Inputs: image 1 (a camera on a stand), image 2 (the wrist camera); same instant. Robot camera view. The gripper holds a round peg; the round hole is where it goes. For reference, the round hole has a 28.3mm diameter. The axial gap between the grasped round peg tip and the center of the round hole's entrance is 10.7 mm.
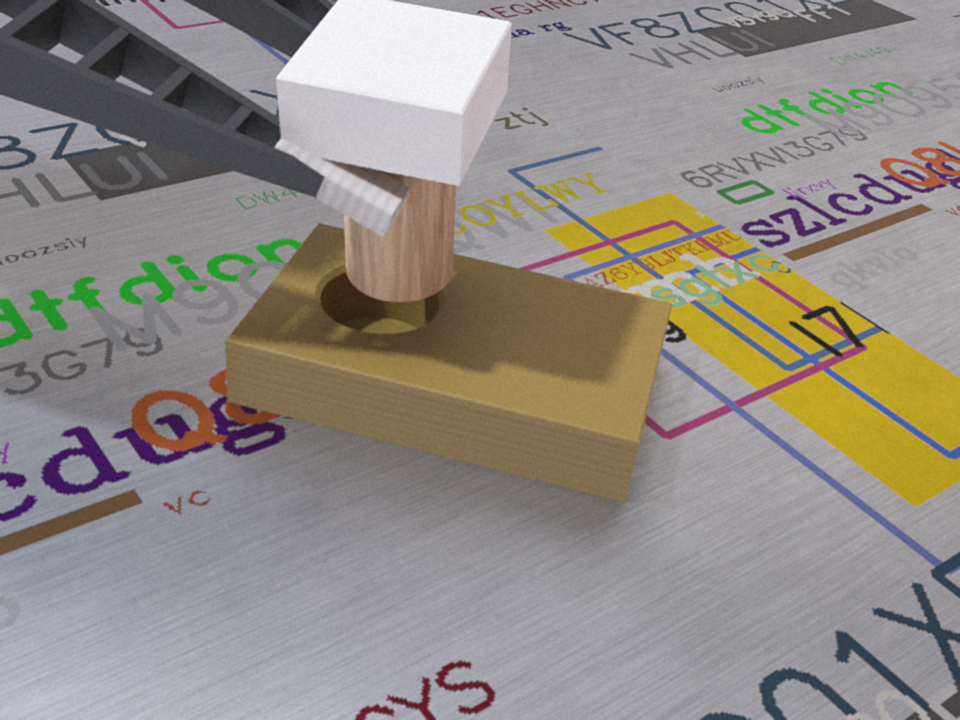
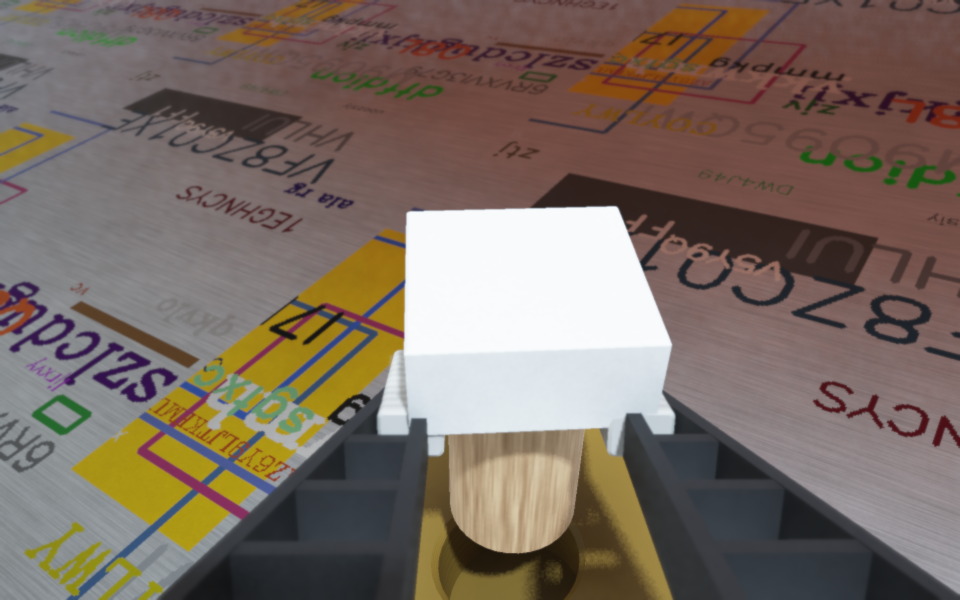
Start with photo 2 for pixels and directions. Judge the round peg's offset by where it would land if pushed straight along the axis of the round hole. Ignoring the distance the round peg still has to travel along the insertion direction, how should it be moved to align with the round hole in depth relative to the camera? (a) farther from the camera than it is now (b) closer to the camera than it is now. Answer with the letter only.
b

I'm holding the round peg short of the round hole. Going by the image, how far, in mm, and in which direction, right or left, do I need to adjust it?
3 mm, left

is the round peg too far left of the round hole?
no

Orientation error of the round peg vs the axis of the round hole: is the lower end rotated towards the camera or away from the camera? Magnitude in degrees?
Away, 1°
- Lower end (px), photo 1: (399, 266)
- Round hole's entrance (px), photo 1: (380, 295)
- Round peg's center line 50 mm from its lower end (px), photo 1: (399, 70)
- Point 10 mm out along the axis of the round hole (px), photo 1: (382, 259)
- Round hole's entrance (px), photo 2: (507, 555)
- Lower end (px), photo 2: (512, 499)
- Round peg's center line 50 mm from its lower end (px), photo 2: (523, 295)
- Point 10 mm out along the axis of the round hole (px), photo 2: (502, 524)
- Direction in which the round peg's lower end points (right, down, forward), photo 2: [-0.01, 0.79, 0.61]
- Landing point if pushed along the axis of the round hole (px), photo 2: (517, 533)
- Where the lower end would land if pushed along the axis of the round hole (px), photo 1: (397, 305)

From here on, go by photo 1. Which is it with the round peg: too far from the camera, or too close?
Too close to the camera, 4 mm.

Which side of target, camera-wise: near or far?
Near.
